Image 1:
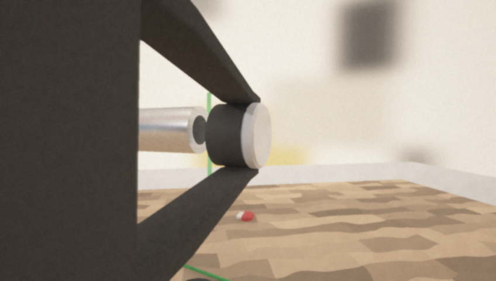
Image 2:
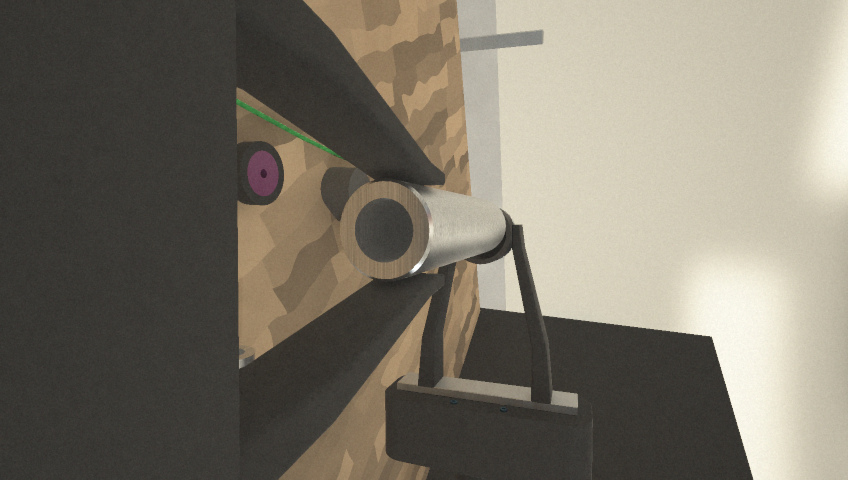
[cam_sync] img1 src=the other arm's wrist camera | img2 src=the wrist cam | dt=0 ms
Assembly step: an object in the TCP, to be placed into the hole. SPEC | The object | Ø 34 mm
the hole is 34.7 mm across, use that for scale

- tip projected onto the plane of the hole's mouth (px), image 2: [484, 226]
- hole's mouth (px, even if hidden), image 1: [220, 134]
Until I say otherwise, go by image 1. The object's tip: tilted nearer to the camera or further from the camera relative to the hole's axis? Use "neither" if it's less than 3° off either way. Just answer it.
neither
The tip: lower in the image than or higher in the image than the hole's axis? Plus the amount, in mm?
3 mm higher
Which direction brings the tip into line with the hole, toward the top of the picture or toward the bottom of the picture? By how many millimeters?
3 mm down
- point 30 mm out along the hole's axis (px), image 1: [182, 133]
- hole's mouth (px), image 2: [480, 233]
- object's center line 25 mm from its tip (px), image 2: [468, 226]
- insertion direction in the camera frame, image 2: [0.35, -0.02, 0.93]
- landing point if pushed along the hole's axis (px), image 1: [224, 130]
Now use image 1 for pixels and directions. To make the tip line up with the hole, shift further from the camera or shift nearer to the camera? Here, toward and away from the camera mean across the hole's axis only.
nearer
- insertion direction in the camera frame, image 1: [0.93, 0.03, -0.37]
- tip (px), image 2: [478, 225]
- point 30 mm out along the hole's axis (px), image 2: [469, 234]
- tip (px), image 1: [200, 130]
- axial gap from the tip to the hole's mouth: 19 mm
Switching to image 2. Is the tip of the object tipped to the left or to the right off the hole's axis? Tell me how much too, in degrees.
1° right
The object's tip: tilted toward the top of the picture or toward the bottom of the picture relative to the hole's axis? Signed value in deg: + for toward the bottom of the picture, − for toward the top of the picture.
-1
